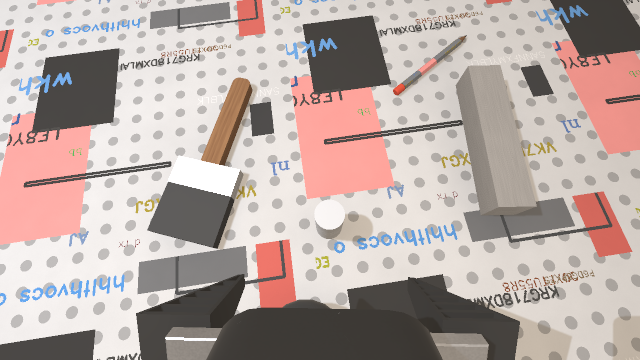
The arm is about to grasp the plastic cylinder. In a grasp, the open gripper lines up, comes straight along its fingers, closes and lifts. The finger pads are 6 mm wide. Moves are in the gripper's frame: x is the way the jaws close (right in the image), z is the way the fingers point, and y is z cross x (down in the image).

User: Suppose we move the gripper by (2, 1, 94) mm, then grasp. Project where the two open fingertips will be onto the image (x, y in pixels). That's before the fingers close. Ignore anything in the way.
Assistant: (279, 220) and (378, 222)

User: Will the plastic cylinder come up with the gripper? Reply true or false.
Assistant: true

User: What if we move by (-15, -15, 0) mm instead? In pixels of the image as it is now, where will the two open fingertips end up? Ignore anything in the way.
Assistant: (210, 250) and (376, 252)

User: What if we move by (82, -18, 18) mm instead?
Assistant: (411, 233) and (563, 235)

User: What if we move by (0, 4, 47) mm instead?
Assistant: (264, 247) and (387, 249)

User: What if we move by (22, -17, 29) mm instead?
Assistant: (296, 227) and (436, 229)
